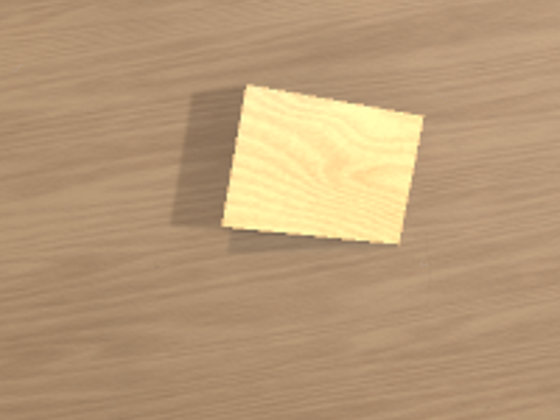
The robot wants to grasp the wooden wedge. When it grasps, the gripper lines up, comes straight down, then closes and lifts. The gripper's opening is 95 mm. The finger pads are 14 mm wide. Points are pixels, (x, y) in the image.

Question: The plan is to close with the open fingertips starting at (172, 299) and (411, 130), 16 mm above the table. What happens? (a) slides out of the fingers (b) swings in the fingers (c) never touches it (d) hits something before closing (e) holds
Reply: a
